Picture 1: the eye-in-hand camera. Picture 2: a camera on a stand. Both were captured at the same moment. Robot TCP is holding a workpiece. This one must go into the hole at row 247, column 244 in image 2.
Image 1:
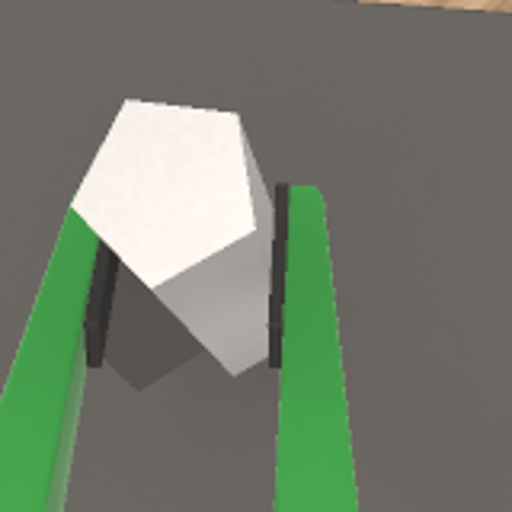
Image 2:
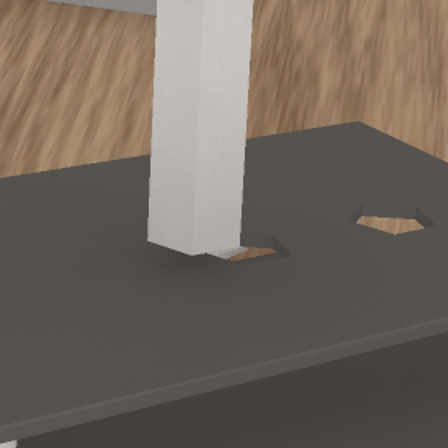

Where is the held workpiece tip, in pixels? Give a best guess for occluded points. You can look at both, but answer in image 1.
(244, 305)

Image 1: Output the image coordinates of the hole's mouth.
(147, 317)

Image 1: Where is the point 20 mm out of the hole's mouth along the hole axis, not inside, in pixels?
(123, 293)

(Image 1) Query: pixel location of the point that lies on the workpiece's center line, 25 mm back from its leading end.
(224, 274)

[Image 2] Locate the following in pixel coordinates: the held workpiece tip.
(194, 238)

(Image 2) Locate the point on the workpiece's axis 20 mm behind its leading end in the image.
(200, 122)

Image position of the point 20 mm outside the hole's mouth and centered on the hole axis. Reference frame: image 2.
(251, 134)

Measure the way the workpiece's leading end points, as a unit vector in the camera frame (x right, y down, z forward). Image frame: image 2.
[-0.13, 0.92, 0.37]

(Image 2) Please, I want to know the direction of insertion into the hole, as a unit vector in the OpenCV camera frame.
[-0.14, 0.92, 0.38]

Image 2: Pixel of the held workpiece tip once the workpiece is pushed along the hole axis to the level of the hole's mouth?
(193, 262)

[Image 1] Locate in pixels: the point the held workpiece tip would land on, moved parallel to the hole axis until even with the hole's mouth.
(247, 310)

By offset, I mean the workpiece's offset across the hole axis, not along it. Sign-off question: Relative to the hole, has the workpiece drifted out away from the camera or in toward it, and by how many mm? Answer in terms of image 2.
In toward the camera, 8 mm

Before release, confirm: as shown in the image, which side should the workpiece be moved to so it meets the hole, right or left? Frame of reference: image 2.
Right

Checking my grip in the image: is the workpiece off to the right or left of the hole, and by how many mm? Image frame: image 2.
Left, 8 mm

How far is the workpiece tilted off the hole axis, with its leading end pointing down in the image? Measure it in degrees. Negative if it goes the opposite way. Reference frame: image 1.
0

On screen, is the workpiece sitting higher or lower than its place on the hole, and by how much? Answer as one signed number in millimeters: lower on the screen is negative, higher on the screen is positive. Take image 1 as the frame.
+1 mm
